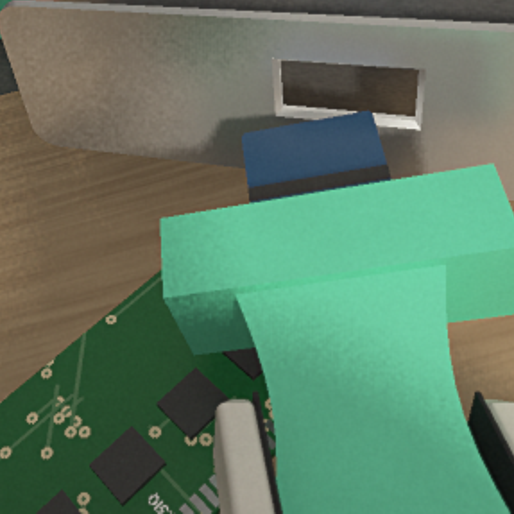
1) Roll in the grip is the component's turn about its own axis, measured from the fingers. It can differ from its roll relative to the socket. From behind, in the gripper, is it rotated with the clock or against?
against
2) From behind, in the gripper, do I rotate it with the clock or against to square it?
with
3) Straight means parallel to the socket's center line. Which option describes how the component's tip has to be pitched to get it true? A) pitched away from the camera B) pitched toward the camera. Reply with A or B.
A
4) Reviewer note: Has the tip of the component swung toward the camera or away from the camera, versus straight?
The tip has swung 5° toward the camera.
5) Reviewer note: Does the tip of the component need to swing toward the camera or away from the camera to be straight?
The tip needs to swing 5° away from the camera.
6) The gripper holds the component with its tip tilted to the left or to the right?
The tip is tilted to the left.
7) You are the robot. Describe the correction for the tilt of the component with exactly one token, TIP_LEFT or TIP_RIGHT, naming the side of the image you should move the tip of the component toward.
TIP_RIGHT
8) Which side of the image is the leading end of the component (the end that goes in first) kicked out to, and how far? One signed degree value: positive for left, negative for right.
19°
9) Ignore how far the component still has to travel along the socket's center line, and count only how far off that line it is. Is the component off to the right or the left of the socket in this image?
The left
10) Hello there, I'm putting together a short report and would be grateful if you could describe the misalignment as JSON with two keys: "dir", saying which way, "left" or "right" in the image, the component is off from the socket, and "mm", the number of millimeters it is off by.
{"dir": "left", "mm": 4}
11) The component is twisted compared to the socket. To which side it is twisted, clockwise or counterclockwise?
Counterclockwise
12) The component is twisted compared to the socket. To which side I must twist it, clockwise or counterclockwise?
Clockwise
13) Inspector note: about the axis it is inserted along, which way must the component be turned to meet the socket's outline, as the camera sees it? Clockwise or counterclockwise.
clockwise
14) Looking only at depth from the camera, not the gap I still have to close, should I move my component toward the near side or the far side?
Toward the near side.
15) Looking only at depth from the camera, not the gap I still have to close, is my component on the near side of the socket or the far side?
It's on the far side.
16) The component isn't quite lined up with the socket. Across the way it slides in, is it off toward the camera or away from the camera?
away
